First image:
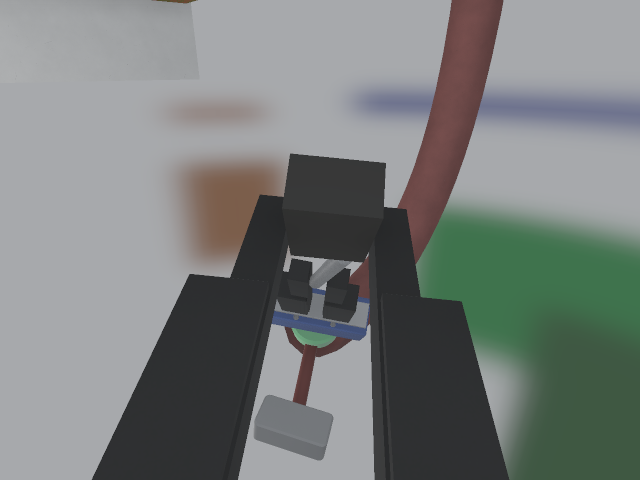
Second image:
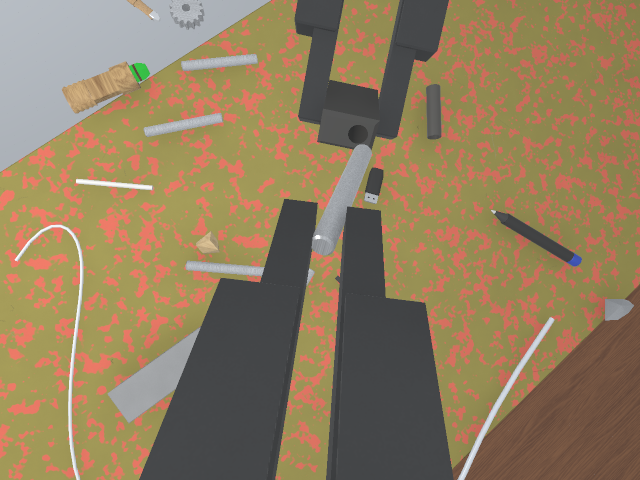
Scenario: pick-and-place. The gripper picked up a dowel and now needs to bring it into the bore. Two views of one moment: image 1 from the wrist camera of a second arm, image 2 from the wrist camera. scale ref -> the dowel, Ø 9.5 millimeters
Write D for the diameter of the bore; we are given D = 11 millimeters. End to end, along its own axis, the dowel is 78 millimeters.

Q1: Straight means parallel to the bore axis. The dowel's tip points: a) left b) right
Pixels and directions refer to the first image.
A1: b
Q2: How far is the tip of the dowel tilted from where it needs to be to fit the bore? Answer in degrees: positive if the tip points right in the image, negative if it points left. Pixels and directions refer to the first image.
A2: +11°
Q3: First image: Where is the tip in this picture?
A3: (345, 254)
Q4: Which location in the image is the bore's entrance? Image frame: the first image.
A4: (341, 241)
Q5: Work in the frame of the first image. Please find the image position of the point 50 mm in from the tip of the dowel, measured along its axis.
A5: (323, 274)
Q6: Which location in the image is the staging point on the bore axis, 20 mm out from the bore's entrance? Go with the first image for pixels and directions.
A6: (339, 255)
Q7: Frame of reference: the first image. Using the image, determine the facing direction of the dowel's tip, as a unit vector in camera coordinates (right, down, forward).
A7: [0.21, -0.28, -0.94]
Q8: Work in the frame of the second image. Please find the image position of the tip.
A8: (363, 152)
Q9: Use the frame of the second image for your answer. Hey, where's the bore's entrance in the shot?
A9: (358, 134)
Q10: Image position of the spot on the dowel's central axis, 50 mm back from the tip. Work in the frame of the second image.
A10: (339, 205)
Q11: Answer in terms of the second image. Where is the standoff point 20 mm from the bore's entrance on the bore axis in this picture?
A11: (357, 151)
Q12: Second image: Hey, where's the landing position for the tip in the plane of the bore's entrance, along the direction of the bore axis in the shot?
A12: (363, 135)
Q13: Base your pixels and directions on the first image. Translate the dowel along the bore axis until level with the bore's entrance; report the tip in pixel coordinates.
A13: (348, 241)
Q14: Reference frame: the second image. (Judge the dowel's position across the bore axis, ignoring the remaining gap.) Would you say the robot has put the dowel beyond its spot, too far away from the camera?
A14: Yes
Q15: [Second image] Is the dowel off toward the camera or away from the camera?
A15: away from the camera
